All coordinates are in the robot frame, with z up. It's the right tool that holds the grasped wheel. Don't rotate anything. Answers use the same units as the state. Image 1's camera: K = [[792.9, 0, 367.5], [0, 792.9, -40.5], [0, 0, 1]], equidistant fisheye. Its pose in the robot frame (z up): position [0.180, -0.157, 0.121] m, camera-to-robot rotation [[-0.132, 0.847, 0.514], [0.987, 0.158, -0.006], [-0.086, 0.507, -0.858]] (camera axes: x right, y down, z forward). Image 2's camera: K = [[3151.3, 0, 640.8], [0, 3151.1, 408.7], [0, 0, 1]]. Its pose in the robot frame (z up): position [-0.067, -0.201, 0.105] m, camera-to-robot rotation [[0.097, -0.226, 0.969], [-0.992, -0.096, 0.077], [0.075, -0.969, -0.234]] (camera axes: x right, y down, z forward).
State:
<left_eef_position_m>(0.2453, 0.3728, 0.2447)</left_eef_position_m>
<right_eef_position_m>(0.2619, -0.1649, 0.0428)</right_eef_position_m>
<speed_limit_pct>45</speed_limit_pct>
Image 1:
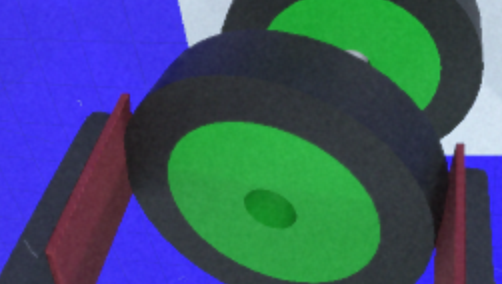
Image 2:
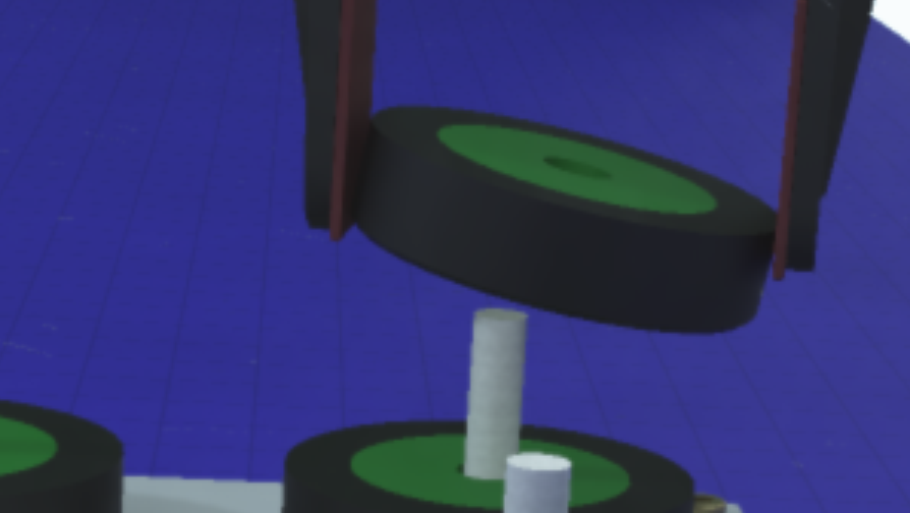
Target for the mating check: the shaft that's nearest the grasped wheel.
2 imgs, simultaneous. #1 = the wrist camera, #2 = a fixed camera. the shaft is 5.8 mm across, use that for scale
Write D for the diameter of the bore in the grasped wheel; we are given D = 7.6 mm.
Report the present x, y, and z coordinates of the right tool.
(0.2619, -0.1649, 0.0428)

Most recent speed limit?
45%
